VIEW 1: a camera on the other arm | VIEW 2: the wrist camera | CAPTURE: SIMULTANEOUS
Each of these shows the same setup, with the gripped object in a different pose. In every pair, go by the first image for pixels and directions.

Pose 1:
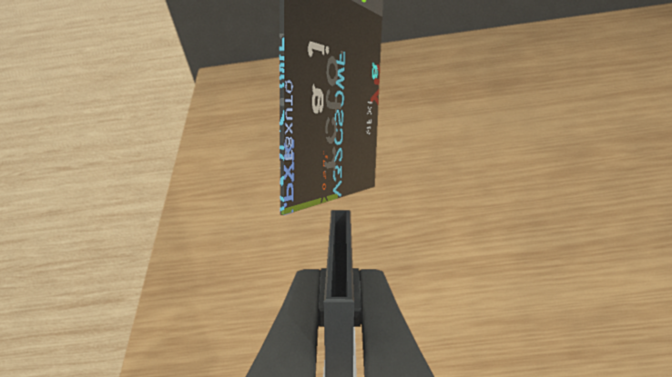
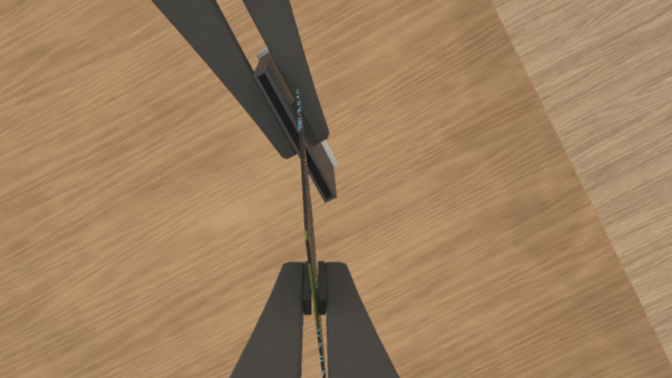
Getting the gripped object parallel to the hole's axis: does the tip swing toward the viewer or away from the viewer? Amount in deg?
7.7° away
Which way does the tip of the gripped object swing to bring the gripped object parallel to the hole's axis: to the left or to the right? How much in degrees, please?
1.5° right
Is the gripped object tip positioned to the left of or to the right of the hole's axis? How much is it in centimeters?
0.1 cm left
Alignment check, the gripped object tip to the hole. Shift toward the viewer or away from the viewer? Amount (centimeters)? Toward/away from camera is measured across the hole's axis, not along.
0.5 cm toward

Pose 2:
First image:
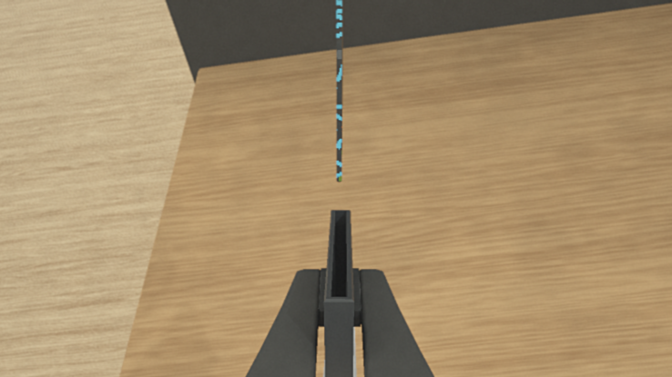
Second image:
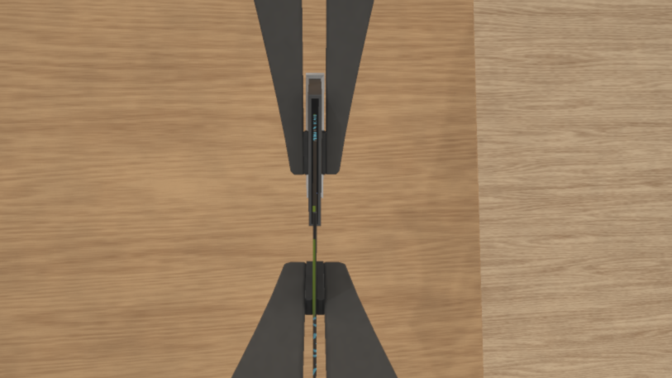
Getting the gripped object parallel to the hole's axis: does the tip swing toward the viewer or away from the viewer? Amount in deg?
0.0°
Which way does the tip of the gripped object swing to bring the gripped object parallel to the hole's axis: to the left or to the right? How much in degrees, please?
0.0°
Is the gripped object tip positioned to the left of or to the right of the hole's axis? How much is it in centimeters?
0.0 cm
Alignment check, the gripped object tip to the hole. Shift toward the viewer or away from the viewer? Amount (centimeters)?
0.0 cm

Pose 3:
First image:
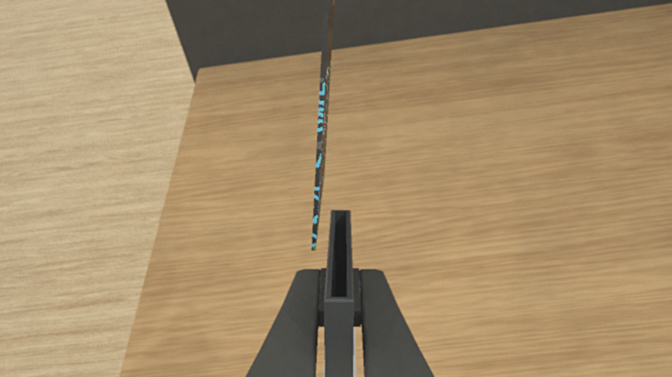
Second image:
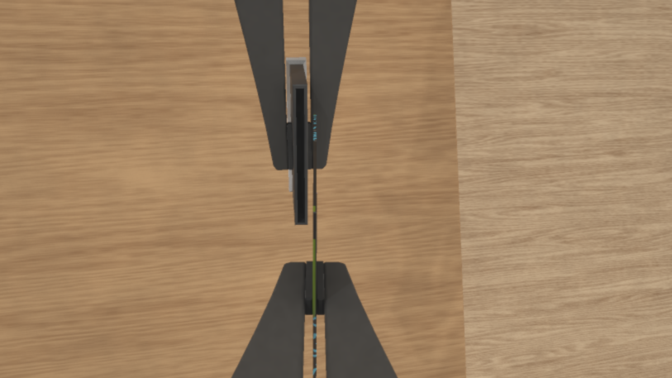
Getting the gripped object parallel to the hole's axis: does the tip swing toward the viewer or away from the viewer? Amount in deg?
3.0° toward
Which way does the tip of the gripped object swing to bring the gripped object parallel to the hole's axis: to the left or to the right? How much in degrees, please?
3.8° right
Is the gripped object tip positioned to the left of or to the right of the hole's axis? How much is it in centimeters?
0.5 cm left
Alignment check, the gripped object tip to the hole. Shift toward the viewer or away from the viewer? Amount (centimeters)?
0.7 cm toward

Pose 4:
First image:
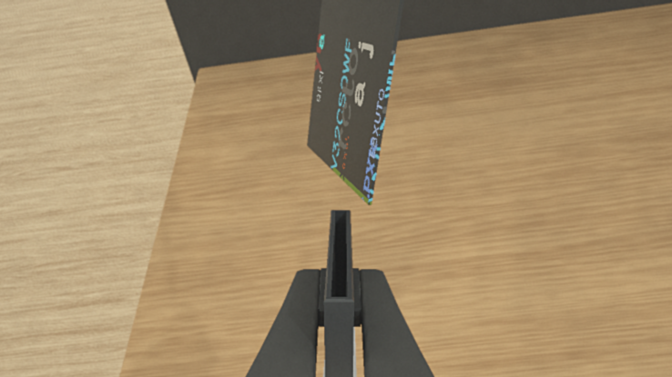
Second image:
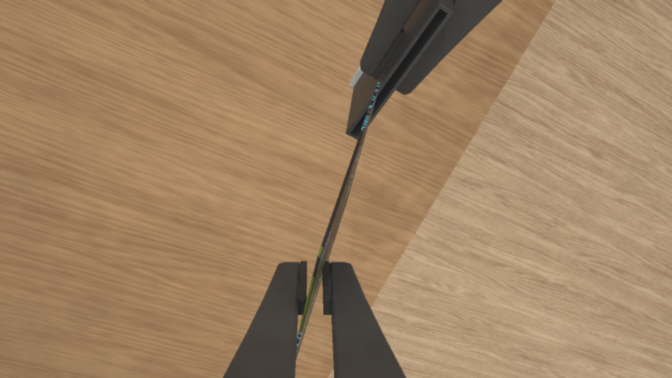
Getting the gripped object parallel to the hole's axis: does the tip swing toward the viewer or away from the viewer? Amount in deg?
1.9° toward
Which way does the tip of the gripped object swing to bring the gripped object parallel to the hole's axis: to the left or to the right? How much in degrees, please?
7.2° right
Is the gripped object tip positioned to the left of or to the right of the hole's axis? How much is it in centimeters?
0.1 cm left
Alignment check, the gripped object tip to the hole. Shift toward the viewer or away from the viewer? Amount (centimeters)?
2.3 cm toward
